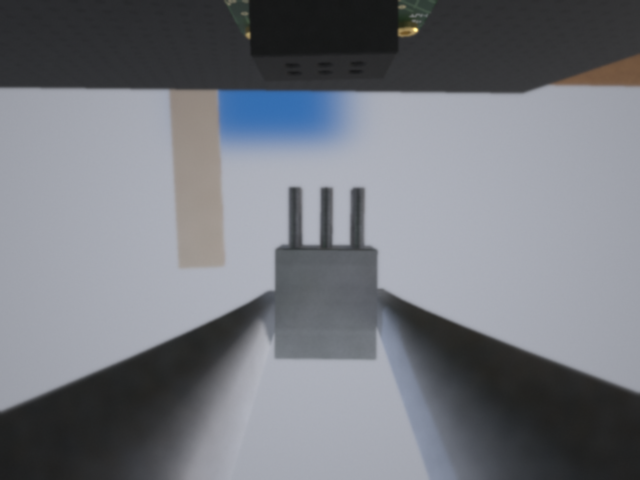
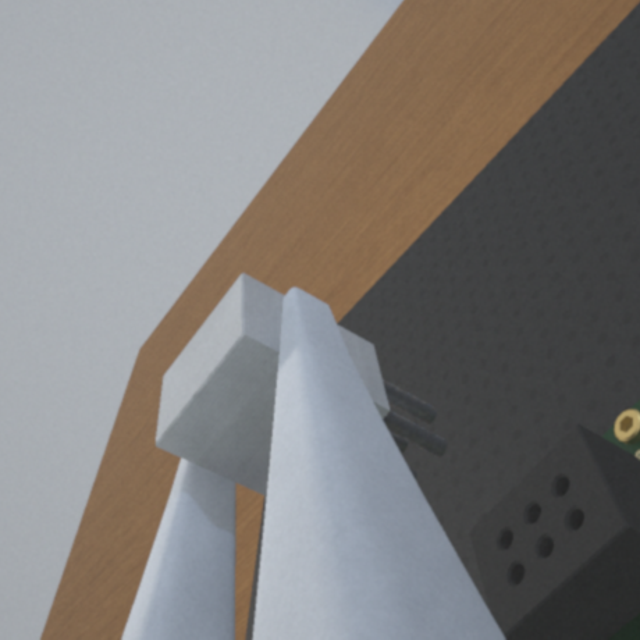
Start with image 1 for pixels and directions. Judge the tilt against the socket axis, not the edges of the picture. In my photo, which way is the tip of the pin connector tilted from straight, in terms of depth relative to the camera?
Away from the camera
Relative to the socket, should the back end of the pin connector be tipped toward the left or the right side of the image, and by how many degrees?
Toward the right side, 2 degrees
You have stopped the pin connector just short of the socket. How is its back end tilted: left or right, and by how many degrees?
Left, 2°
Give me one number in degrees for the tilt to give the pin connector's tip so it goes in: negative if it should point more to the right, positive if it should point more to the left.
+2°
